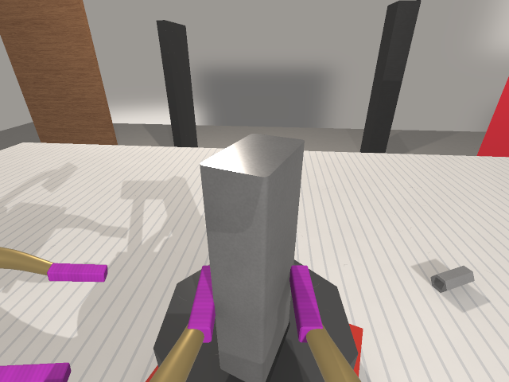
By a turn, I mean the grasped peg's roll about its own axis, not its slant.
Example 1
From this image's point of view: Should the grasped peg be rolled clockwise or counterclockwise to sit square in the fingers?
Counterclockwise
